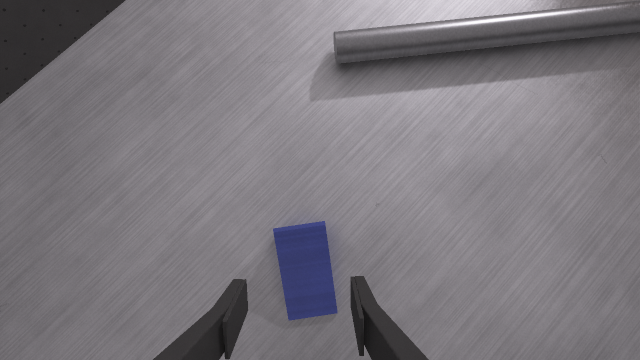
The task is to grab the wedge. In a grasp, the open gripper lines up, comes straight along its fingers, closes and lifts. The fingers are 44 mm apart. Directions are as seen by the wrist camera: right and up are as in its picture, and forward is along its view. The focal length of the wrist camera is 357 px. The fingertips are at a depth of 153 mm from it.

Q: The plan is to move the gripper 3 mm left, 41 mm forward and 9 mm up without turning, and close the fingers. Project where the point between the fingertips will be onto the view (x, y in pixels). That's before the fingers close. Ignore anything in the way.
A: (297, 253)

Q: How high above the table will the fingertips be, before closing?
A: 6 mm

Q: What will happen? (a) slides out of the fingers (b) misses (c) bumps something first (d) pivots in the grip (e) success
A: e

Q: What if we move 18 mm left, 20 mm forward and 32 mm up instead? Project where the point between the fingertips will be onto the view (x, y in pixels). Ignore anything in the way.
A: (264, 214)

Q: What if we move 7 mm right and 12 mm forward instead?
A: (315, 285)

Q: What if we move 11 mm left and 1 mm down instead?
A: (274, 296)
